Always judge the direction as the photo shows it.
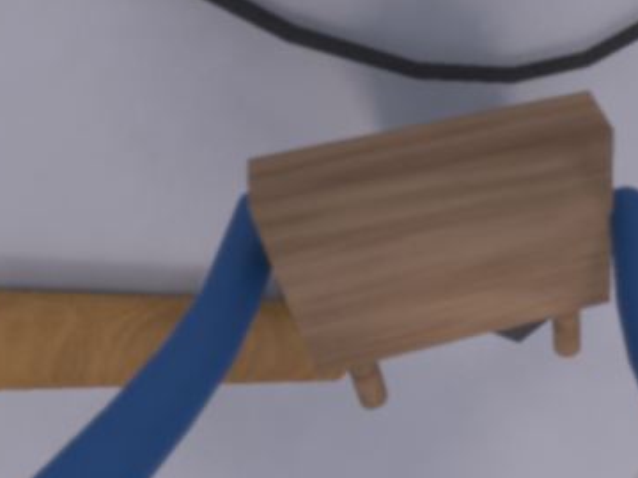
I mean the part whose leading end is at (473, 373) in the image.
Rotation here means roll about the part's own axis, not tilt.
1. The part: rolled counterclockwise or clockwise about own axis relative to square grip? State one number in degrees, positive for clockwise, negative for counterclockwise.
-16.3
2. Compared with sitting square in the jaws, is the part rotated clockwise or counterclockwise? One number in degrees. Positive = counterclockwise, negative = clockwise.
16.3
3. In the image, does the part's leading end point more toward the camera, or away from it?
Away
